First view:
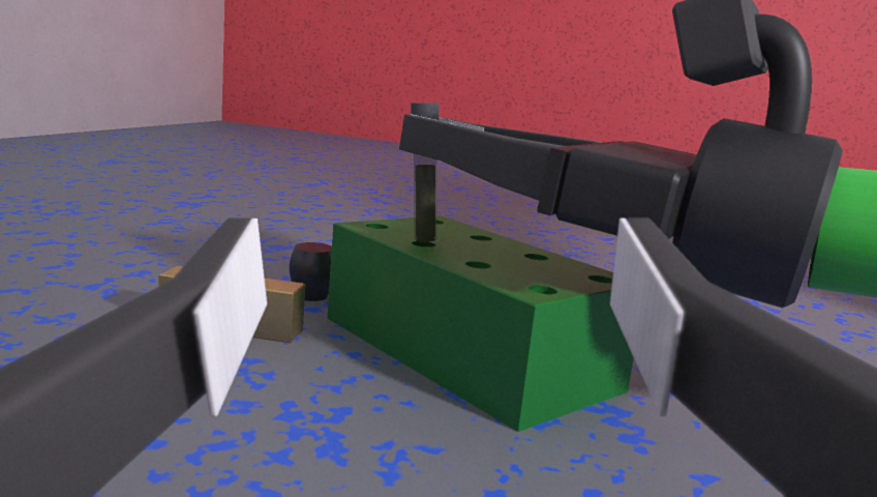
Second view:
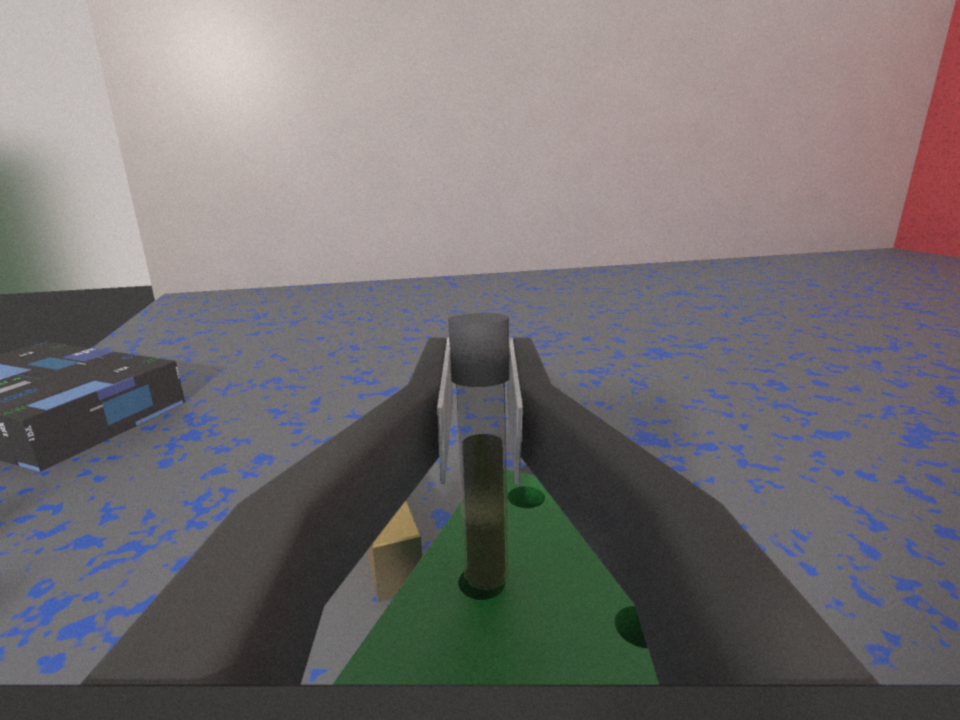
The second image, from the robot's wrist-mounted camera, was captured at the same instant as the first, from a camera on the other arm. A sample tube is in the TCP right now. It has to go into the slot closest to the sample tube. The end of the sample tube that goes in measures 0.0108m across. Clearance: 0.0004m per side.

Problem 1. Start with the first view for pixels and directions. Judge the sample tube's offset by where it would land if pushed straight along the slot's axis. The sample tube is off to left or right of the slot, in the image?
Right
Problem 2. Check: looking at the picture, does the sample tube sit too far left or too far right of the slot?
Too far right
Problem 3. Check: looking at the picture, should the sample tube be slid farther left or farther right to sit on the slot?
Farther left
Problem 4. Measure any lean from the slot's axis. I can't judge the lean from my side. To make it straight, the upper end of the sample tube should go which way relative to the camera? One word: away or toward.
toward
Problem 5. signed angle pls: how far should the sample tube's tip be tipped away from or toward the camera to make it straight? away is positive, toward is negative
+2°
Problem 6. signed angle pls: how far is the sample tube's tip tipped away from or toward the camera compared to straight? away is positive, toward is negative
-2°
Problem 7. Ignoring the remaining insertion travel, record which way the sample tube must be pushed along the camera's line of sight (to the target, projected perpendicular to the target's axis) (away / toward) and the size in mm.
Toward, 1.0 mm
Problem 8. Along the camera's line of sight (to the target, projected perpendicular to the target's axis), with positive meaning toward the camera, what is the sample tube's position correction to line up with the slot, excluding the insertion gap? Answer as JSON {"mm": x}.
{"mm": 1.0}
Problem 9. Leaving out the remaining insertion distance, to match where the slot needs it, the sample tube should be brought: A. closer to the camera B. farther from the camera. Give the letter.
A
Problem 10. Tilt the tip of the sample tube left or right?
Left
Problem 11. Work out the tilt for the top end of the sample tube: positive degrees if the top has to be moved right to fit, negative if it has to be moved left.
+6°
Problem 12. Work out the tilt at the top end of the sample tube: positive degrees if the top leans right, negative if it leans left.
-6°
